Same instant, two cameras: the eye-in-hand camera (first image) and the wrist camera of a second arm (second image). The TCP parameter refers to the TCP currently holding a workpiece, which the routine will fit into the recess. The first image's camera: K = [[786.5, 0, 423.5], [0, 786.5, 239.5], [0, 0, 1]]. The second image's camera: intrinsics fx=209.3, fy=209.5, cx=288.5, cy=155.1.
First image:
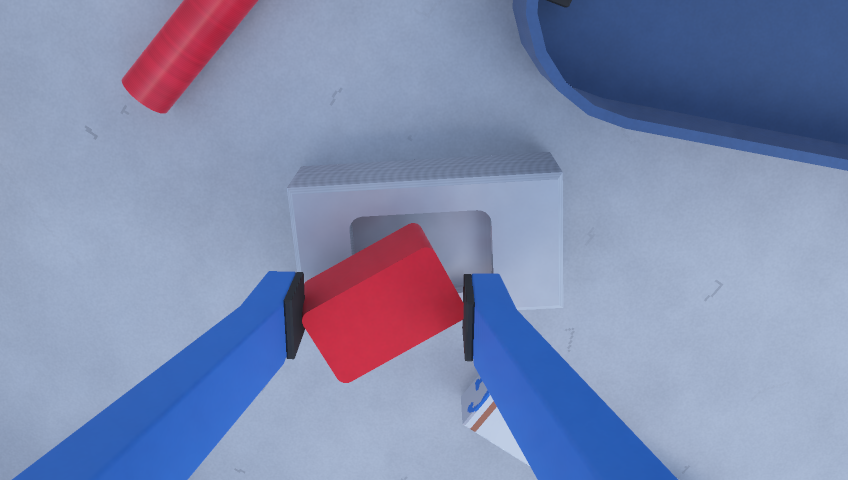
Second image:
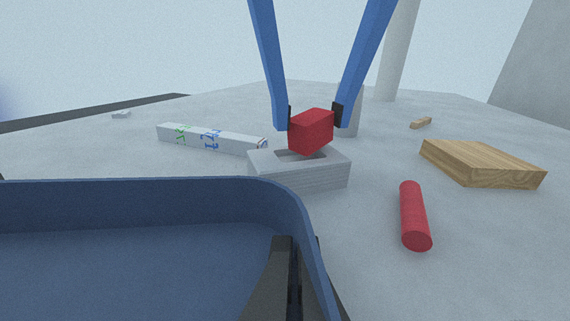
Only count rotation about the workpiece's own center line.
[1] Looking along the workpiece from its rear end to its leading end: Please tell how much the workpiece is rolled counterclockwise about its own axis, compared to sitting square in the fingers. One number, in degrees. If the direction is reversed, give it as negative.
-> 29
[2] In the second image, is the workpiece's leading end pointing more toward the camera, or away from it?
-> away
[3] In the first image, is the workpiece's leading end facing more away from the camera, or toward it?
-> away
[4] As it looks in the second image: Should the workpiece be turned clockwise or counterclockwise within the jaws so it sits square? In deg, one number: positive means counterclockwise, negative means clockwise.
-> -29
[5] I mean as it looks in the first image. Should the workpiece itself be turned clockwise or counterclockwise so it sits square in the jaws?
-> clockwise
